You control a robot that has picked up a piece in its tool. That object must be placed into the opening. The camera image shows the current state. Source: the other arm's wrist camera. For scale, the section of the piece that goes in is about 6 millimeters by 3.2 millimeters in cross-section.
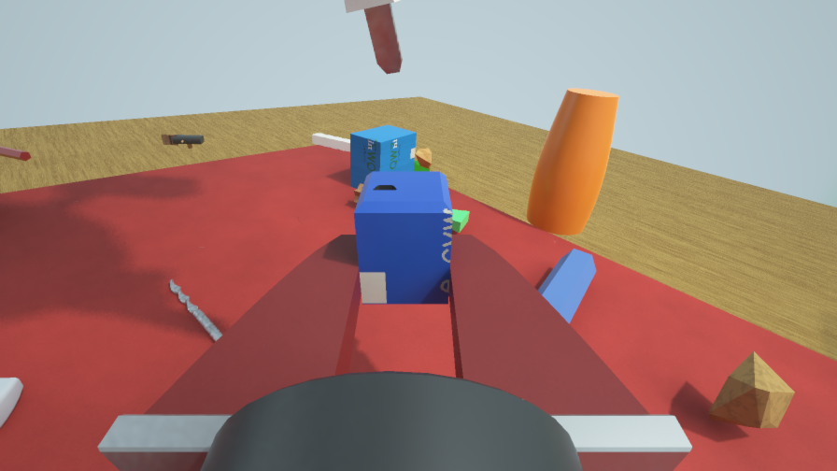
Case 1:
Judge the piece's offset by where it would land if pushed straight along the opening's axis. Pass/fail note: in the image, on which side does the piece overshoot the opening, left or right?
Right
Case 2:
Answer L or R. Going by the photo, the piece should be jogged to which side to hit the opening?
L
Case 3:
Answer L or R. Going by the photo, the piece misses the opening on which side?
R
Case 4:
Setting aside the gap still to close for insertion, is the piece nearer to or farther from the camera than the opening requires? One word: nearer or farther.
nearer
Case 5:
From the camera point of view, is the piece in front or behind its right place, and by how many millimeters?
In front, 1.7 mm
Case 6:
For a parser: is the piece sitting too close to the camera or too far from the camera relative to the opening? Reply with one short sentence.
It is too close to the camera.
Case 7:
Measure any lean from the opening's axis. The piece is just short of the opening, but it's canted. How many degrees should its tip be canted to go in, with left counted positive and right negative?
+11.7°
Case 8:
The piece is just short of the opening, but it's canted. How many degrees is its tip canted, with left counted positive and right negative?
-11.7°
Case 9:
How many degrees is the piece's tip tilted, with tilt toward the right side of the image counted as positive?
11.7°
